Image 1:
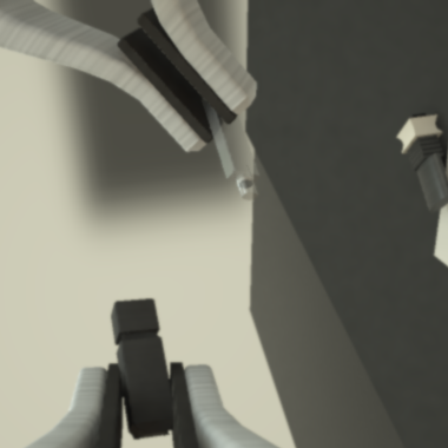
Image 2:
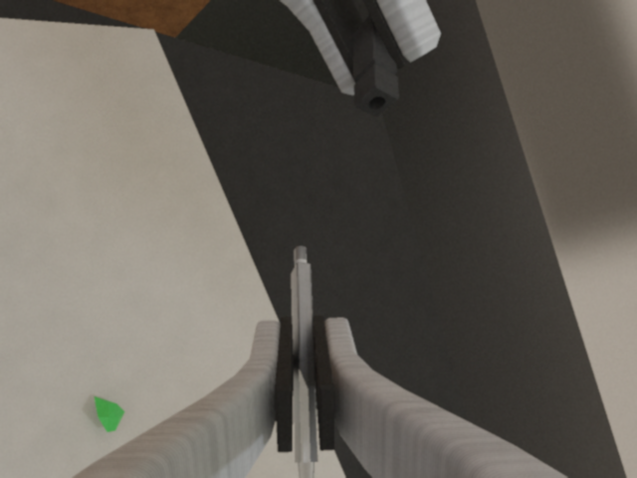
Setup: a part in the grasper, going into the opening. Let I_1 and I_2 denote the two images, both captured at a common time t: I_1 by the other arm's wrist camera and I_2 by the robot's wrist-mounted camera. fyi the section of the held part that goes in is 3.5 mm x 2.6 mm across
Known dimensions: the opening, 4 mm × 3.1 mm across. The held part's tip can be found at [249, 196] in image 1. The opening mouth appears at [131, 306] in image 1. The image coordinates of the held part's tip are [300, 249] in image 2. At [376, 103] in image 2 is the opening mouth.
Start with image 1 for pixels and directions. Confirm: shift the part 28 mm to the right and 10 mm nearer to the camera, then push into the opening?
Not yet. That move goes the wrong way. Tilt the part's tail end 3° nearer to the camera, pivoting on its tip. Turn it 19° clockwise, as seen from its tail end. Shift the part 28 mm to the left and 10 mm nearer to the camera. Then slide it straight in.

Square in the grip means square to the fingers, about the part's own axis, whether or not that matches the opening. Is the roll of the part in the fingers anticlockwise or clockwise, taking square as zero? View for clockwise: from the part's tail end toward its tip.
clockwise
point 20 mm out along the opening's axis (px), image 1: [116, 216]
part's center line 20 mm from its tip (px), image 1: [226, 128]
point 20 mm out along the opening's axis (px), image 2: [381, 181]
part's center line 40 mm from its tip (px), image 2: [305, 428]
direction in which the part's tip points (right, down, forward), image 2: [-0.04, -0.91, 0.42]
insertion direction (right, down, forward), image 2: [0.01, -0.90, 0.45]
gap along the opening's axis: 23 mm
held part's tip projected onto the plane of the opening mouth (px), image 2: [302, 169]
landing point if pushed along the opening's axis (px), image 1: [278, 292]

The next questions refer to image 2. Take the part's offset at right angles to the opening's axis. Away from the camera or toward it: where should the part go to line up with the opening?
Toward it
